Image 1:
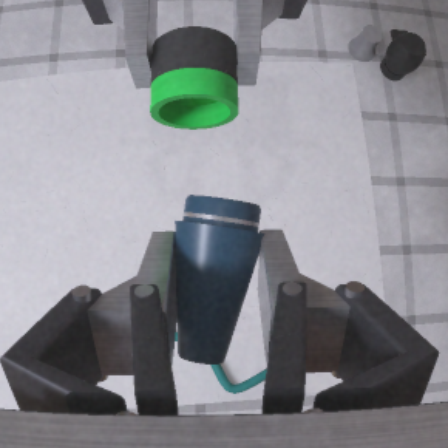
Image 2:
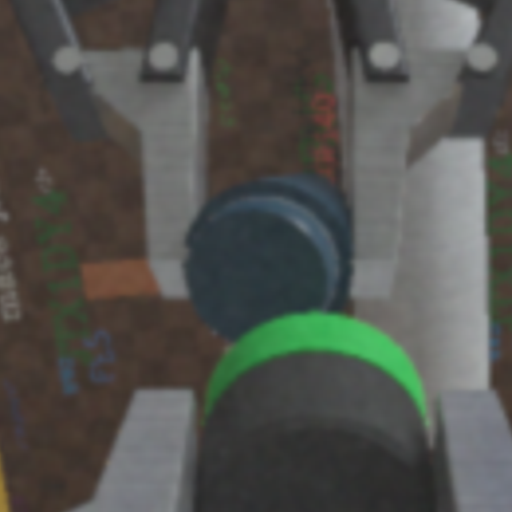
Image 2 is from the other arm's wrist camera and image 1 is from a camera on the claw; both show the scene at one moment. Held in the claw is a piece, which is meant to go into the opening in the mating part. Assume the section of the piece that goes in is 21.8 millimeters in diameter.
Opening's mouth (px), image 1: (194, 113)
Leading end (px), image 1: (224, 200)
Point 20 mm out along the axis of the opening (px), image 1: (194, 174)
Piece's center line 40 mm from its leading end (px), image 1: (204, 337)
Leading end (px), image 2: (256, 279)
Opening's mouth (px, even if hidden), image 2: (315, 410)
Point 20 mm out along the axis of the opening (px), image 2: (315, 334)
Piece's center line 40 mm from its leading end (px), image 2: (303, 218)
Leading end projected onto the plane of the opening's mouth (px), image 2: (247, 383)
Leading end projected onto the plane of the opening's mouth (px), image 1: (221, 107)
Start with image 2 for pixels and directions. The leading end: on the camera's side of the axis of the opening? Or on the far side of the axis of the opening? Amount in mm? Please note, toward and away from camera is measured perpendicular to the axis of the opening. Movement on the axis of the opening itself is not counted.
Camera's side, 4 mm
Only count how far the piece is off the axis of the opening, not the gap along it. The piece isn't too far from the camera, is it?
No, it isn't.
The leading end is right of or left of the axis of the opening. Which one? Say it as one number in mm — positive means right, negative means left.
-9
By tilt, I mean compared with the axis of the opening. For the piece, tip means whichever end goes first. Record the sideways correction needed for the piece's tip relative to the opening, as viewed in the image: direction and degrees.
Right, 10°
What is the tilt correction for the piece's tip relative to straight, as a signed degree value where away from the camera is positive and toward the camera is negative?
+10°
